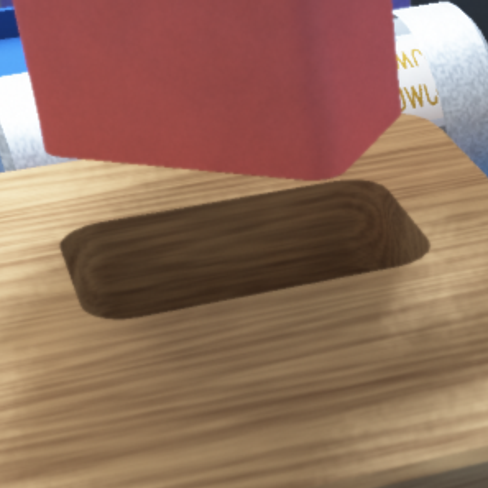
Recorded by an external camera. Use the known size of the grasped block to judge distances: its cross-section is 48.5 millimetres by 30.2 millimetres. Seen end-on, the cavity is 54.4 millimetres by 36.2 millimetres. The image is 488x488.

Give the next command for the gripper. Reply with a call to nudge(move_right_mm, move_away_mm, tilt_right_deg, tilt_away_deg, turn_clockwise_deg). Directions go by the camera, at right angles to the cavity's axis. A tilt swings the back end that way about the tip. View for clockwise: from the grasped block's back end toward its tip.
nudge(0.4, 0.4, 1, 0, -39)

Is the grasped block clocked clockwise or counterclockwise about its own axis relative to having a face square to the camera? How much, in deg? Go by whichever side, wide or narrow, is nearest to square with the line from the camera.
29° clockwise

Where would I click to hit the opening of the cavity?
(244, 243)

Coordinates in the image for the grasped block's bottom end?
(226, 130)

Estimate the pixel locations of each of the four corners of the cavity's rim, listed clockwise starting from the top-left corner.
(53, 230), (375, 173), (443, 257), (88, 327)

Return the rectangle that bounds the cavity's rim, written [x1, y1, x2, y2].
[53, 173, 443, 327]

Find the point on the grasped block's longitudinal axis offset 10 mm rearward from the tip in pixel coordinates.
(216, 67)

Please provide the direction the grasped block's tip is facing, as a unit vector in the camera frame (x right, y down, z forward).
[0.03, 0.84, 0.54]

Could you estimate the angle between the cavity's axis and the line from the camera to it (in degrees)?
65

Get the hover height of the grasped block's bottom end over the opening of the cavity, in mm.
19.3

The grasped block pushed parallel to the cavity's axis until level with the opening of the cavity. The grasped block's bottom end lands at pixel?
(242, 245)
